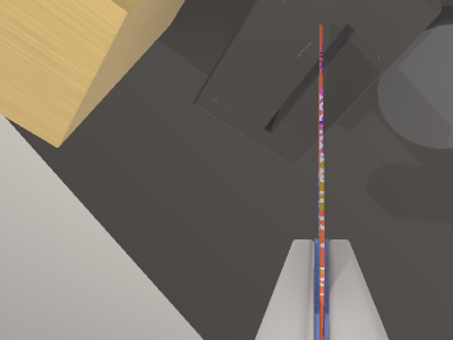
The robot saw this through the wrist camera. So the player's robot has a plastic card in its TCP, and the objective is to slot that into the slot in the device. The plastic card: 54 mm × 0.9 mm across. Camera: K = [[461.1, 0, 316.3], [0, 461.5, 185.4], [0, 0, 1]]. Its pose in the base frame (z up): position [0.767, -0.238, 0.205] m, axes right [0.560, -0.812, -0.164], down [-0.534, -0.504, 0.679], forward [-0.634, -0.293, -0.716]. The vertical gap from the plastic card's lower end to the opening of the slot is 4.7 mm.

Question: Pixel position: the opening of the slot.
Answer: (304, 84)
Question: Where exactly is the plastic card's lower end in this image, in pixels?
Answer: (320, 92)
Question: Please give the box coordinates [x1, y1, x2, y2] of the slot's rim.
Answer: [263, 24, 354, 133]
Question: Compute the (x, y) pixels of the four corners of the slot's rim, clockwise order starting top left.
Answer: (346, 24), (354, 30), (269, 133), (263, 129)
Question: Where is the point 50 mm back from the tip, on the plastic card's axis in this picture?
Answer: (320, 204)
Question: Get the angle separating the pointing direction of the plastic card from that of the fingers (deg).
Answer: 0 degrees
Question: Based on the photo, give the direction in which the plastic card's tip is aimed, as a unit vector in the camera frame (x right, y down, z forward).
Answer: [0.00, -0.77, 0.63]
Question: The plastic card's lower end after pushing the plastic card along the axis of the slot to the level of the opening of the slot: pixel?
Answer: (322, 86)
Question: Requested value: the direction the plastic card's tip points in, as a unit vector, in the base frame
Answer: [0.01, 0.20, -0.98]
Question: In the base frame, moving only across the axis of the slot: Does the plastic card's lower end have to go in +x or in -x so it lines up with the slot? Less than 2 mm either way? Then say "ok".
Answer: -x
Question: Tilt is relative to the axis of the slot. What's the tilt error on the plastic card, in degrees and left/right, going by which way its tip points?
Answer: 11° left
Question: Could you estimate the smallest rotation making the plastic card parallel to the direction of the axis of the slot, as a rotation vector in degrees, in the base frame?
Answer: [-12, 1, 0]
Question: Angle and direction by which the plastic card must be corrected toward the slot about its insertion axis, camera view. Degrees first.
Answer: 34° clockwise
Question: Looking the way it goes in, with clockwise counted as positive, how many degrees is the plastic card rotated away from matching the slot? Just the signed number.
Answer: -34
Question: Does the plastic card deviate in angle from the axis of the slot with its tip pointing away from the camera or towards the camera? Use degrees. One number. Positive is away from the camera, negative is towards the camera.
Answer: -4
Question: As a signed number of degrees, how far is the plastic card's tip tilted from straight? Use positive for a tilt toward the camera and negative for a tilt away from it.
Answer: +4°
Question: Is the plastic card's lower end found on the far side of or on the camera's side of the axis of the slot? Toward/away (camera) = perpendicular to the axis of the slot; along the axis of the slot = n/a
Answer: Camera's side
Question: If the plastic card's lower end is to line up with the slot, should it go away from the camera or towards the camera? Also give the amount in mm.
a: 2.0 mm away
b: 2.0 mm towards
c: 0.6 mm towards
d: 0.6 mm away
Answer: a
